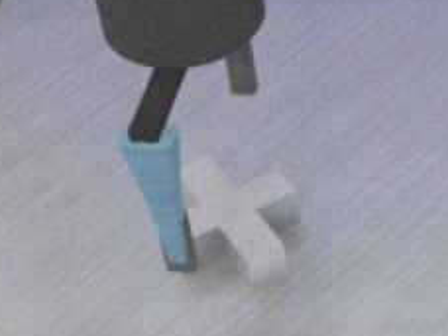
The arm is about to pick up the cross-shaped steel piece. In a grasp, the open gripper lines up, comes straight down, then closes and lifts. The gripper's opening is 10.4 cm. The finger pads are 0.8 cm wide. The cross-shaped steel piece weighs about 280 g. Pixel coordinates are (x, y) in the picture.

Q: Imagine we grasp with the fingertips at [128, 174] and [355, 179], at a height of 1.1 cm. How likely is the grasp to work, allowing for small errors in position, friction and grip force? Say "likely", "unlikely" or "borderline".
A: borderline
